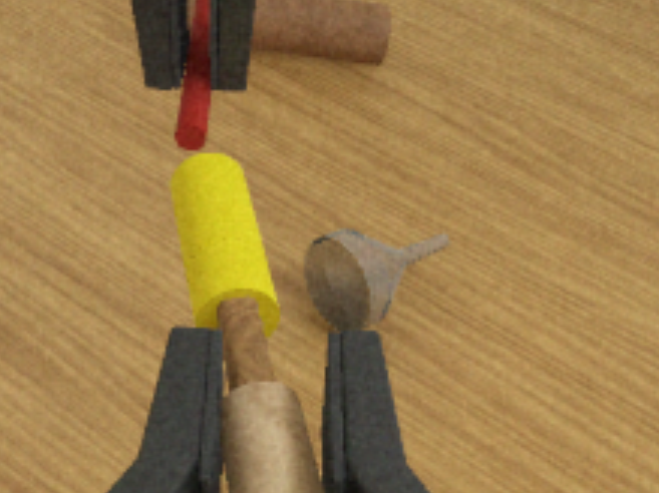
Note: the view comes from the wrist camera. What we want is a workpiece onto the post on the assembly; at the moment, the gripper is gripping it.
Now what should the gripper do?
Swing the workpiece's rear end 11° left, pivoting on its leading end. Move the workpiece 3.8 mm left and 0.7 mm away from the camera. Then guide it straight on.
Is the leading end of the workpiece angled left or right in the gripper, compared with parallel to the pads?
Left
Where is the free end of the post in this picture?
[190, 137]
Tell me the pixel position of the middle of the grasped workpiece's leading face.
[207, 182]
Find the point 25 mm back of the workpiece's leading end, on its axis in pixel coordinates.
[229, 281]
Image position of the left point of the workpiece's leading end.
[170, 182]
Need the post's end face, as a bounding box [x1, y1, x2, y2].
[174, 124, 206, 150]
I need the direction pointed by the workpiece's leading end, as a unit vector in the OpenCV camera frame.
[-0.19, -0.68, 0.71]
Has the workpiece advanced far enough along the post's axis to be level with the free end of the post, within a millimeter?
No
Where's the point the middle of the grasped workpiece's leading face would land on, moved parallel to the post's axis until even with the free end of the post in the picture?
[212, 137]
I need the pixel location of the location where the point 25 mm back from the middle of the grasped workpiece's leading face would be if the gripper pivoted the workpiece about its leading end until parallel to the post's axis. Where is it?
[196, 283]
